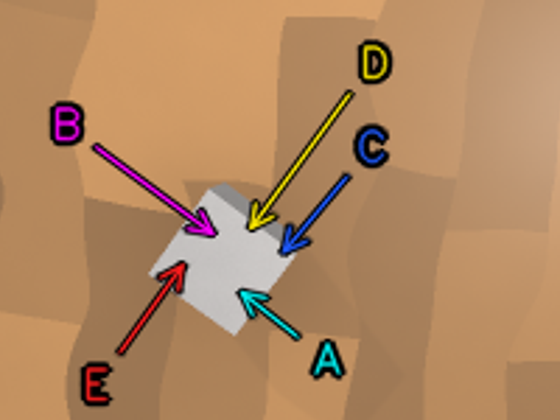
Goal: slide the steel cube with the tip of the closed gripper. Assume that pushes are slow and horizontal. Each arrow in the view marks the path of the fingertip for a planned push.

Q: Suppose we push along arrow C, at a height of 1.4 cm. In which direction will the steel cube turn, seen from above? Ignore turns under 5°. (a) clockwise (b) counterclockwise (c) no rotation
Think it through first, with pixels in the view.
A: The push goes from (346, 176) to (284, 251).
In the view, it goes mostly down.
The center of mass is at (229, 255).
The push's line passes right of the center of mass.
Pushing down, right of the center of mass, turns it clockwise.
Answer: a
